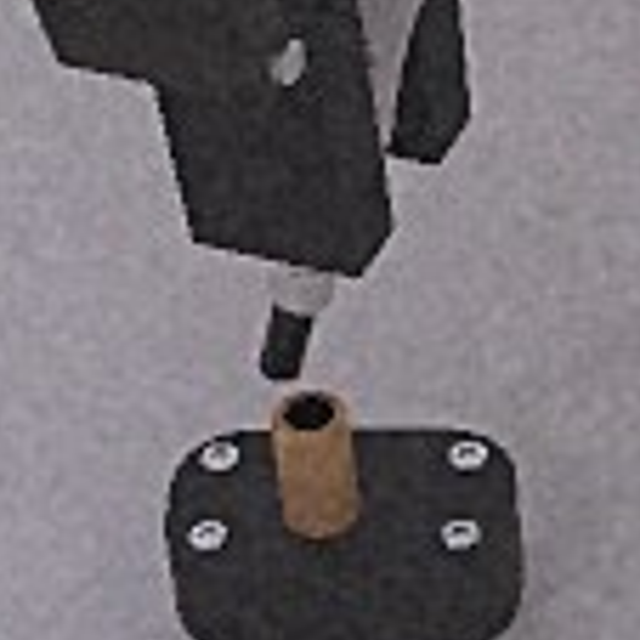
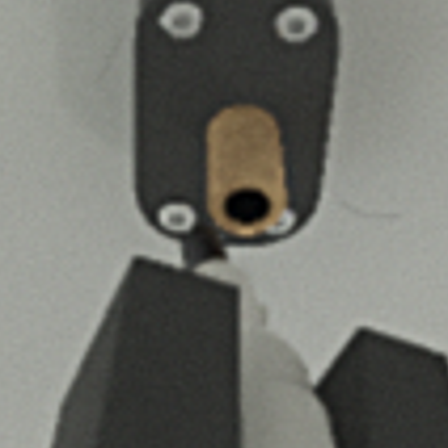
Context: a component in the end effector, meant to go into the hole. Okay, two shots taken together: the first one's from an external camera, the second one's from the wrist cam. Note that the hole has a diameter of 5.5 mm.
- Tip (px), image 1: (279, 366)
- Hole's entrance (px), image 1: (308, 414)
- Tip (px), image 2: (200, 243)
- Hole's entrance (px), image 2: (247, 206)
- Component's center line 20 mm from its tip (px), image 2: (226, 324)
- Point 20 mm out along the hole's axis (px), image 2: (254, 328)
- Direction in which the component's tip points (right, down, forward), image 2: [-0.16, -0.57, 0.81]
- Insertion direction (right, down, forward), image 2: [-0.04, -0.77, 0.64]
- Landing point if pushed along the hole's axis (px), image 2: (200, 229)
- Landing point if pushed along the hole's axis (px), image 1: (282, 383)
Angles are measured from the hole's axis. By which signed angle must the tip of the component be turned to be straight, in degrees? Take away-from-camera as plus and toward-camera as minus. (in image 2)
-15°
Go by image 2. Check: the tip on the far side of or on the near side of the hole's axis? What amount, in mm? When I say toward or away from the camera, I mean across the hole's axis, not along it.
Far side, 3.1 mm
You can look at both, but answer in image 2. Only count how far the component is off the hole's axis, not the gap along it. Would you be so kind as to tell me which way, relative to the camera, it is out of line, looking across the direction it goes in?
Away from the camera
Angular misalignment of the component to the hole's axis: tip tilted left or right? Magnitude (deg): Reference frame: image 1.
Left, 14°
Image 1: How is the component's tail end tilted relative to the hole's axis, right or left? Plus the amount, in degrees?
Right, 14°
